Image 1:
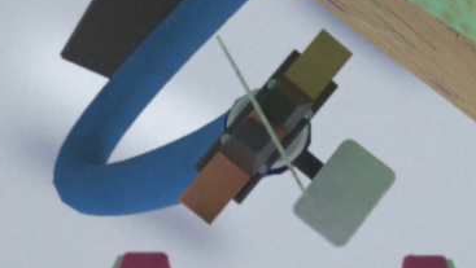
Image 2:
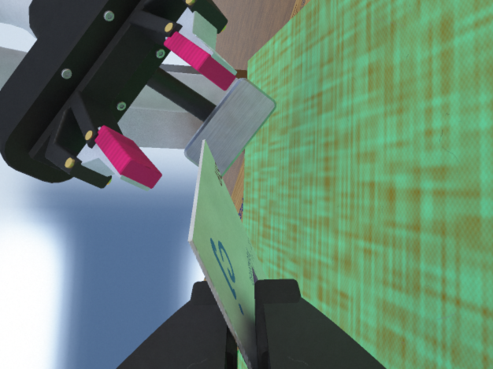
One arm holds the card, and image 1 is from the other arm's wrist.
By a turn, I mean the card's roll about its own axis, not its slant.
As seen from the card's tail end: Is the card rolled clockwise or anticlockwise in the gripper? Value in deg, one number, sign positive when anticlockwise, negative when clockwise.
21
